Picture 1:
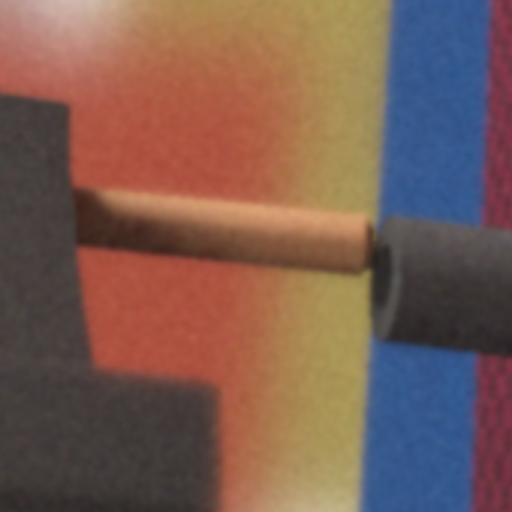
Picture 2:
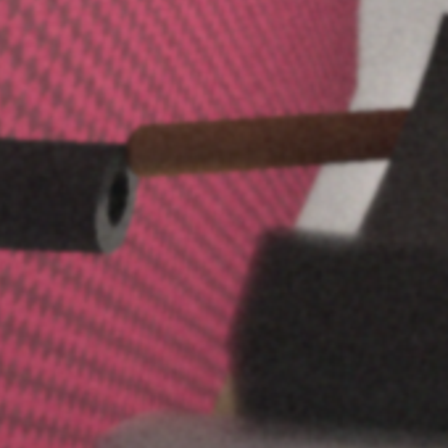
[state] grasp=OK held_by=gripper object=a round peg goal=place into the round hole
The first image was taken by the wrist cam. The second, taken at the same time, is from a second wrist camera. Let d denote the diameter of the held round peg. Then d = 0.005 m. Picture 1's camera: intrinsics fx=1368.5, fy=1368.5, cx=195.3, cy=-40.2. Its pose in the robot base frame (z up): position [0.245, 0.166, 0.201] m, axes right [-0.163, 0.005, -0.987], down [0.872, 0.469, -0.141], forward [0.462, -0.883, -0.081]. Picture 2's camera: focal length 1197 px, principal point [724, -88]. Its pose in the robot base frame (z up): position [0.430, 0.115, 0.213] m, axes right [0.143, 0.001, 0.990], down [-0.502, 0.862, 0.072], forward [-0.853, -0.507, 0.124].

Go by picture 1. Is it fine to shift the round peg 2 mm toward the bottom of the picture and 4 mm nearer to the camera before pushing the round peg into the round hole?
No. Tilt the round peg's rear end 8 deg nearer to the camera, pivoting on its tip. Then make that move, and push it straight in.
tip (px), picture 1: [371, 247]
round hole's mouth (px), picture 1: [384, 277]
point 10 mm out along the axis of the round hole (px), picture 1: [260, 262]
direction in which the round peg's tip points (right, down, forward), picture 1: [0.99, 0.09, -0.04]
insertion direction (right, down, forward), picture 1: [0.99, 0.14, 0.08]
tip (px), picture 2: [132, 151]
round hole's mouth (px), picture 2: [118, 197]
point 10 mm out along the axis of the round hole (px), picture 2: [231, 202]
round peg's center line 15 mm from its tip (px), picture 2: [297, 140]
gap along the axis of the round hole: 0 mm
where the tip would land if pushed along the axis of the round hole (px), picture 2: [128, 151]
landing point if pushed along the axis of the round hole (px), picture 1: [376, 247]
